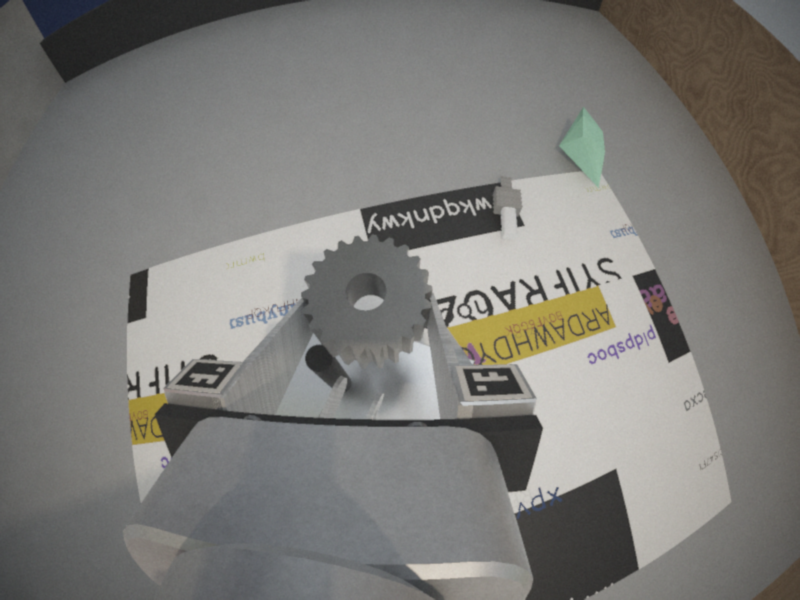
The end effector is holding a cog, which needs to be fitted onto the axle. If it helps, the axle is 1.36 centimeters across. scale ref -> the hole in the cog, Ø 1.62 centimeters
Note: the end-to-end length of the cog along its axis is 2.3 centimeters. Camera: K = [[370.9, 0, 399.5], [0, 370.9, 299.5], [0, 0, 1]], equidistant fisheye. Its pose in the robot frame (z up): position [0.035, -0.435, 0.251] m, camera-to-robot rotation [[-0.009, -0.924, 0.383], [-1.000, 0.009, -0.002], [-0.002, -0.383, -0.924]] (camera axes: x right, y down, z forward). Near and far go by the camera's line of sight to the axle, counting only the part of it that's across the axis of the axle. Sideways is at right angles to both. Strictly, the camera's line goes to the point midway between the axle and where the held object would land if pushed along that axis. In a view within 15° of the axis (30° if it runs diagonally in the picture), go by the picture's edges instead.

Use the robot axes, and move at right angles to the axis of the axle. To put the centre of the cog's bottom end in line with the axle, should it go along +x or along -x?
-x

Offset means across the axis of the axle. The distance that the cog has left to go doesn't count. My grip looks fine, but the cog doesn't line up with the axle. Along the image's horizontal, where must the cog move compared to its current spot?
To the left of it.

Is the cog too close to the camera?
No.

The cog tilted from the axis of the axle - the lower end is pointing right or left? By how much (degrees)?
0°

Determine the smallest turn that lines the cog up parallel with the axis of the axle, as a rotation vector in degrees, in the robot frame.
[0, 0, 0]

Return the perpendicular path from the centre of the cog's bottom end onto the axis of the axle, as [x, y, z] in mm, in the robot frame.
[-18.3, 25.5, 0.0]

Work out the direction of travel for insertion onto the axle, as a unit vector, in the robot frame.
[0.00, 0.00, -1.00]

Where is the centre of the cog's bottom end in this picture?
(370, 311)

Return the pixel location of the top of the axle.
(318, 357)

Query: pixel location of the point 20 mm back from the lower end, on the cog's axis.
(366, 294)

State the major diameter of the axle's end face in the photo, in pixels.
28 px

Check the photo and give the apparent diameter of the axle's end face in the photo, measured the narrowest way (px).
27 px

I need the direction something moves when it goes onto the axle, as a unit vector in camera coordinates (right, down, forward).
[0.00, 0.38, 0.92]

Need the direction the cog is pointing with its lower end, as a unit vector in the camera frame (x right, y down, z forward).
[0.00, 0.38, 0.92]

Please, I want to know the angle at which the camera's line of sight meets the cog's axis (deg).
21°

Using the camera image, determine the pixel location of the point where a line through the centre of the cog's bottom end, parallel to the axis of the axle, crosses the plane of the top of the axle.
(372, 321)

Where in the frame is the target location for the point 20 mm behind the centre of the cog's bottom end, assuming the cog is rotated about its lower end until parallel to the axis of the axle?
(366, 294)
